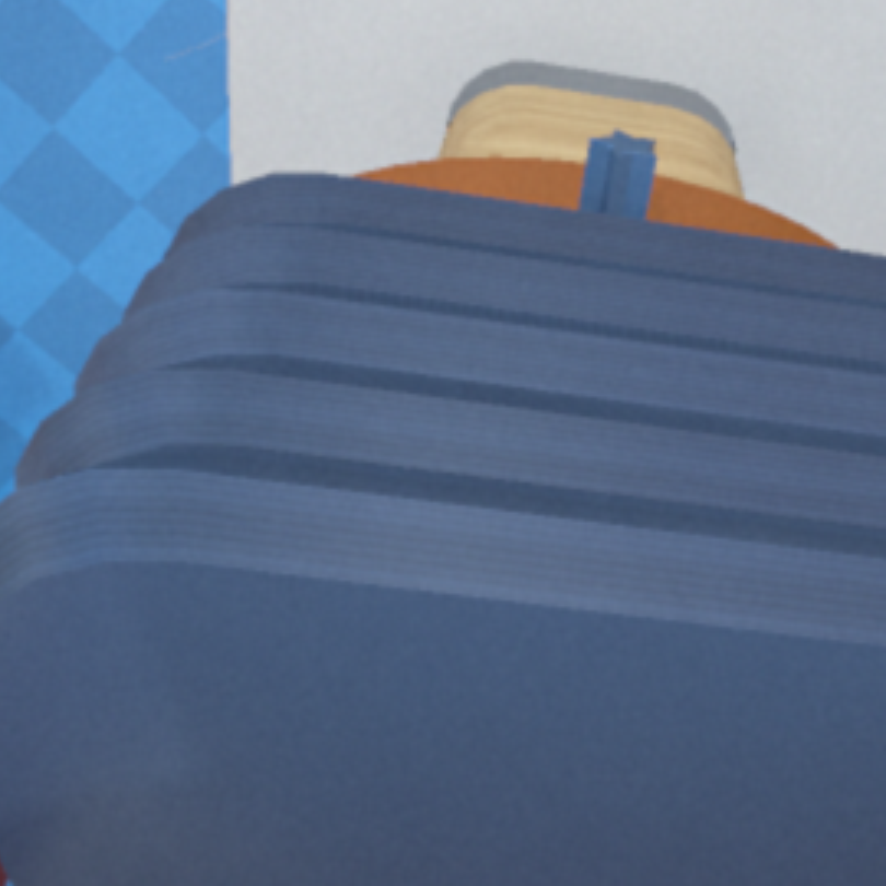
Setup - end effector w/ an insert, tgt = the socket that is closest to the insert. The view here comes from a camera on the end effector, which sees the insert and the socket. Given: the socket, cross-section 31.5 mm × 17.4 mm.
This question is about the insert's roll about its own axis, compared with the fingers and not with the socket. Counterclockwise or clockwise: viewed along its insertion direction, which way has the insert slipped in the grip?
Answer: It has slipped clockwise in the grip.

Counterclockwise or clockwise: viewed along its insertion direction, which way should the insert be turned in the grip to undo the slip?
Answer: It should be turned counterclockwise in the grip.

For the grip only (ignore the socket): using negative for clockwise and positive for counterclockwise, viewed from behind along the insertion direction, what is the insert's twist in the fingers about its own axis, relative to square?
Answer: -10°
